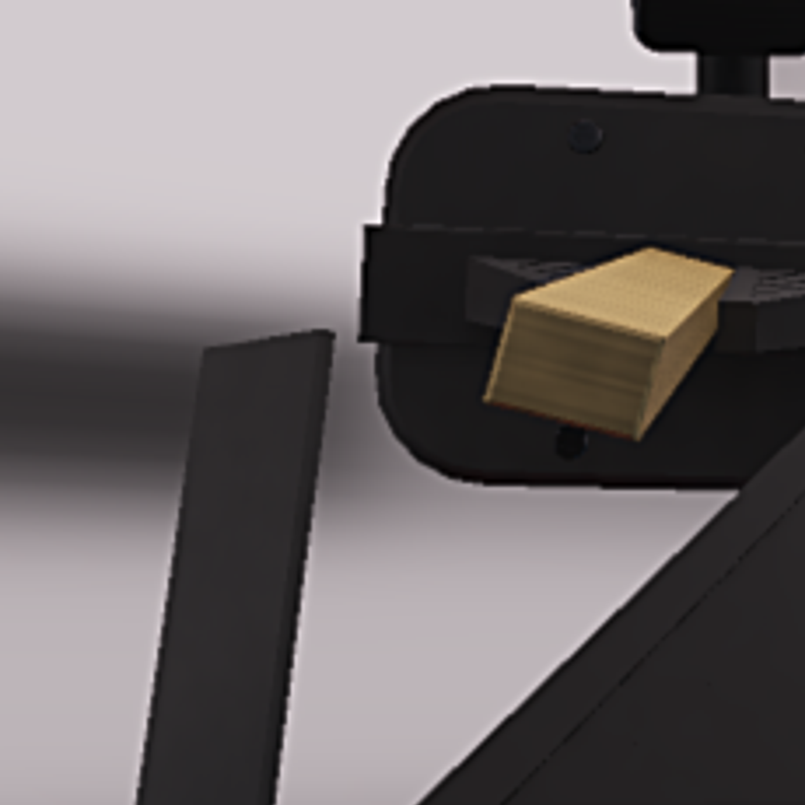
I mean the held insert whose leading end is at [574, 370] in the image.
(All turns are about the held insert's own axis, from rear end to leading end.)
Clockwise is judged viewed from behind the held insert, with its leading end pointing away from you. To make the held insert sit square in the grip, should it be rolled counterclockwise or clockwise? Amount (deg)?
13° clockwise
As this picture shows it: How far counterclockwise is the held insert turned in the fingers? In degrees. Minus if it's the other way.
-13
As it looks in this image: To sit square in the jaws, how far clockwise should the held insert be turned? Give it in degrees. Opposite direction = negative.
-13
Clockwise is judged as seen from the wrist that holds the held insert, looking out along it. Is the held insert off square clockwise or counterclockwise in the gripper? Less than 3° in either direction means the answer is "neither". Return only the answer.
counterclockwise
